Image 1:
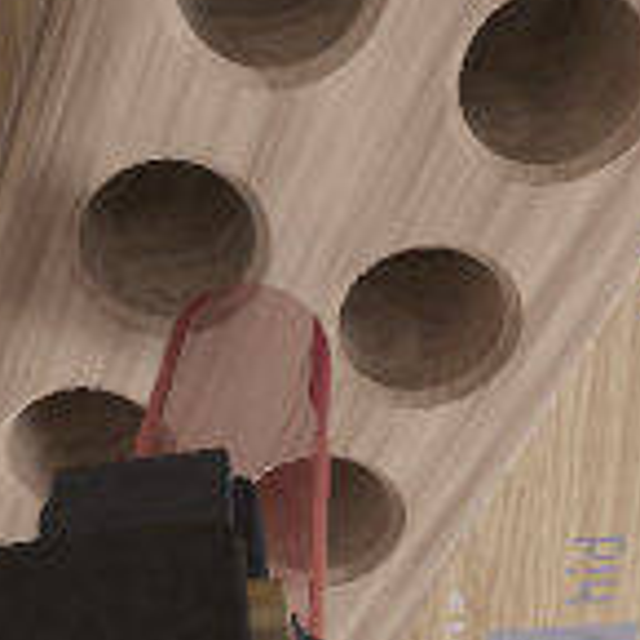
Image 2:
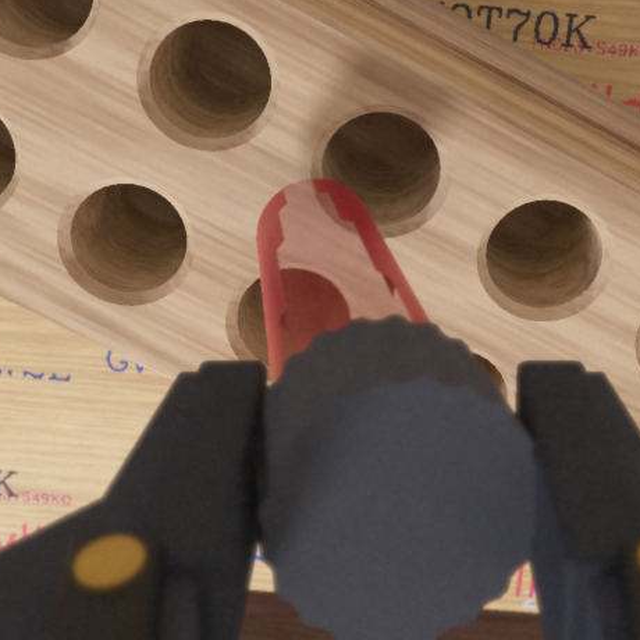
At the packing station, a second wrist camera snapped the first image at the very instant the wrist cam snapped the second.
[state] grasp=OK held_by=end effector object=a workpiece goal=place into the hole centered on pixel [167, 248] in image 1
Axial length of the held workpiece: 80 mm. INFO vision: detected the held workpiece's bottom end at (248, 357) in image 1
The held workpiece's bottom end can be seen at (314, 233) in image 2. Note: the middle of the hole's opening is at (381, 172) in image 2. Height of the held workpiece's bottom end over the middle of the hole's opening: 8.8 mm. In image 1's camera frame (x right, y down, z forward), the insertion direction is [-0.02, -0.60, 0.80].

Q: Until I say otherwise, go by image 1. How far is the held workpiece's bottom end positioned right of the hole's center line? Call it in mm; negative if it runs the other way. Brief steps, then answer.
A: Tip at (248, 357), hole at (167, 248)
Gap along the axis ≈ 8.8 mm
Pushed straight in, it lands at (245, 318)
Its miss has a component of 74.7 px right
Scale that way ≈ 8.08 px/mm
Offset = 74.7 / 8.08 = 9.2 mm
So: 9.2
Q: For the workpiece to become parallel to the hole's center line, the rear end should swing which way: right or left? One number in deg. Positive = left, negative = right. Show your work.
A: Tip at (248, 357)
20 mm back along its center line: (236, 432)
If it were straight, that would be at (257, 460)
The difference has a component of 20.7 px left
At about 9.3 px/mm, that's 20.7 / 9.3 = 2.2 mm
Its rear end leans asin(2.2 / 20) = 6° that way, so its tip points right
So: -6
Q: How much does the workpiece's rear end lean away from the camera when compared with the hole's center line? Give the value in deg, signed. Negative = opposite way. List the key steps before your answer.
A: Tip at (248, 357)
20 mm back along its center line: (236, 432)
If it were straight, that would be at (257, 460)
The difference has a component of 26.0 px towards the camera
At about 7.42 px/mm, that's 26.0 / 7.42 = 3.5 mm
Its rear end leans asin(3.5 / 20) = 10° that way, so its tip points away from the camera
So: -10
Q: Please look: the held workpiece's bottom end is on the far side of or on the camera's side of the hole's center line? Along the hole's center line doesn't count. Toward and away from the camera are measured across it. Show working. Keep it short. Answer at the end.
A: Image 1: tip at (248, 357), hole at (167, 248)
Image 2: tip at (314, 233), hole at (381, 172)
Let g be the gap along the axis, d the offset away from image 1's camera, and s the offset to the right in image 1
s ≈ 9.2 mm
In image 1 it looks 12.8 mm out along the axis: 0.48 g + 0.87 d - 0.05 s = 12.8
In image 2 it looks -10.9 mm across the axis (right is positive): -1.0 d - 0.06 s = -10.9
Solving: g = 8.9 mm, d = 10.3 mm
So: far side
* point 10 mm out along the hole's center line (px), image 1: (167, 291)
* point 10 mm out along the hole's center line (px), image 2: (380, 192)
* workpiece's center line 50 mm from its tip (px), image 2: (355, 360)
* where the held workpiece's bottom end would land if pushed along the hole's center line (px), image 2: (318, 214)
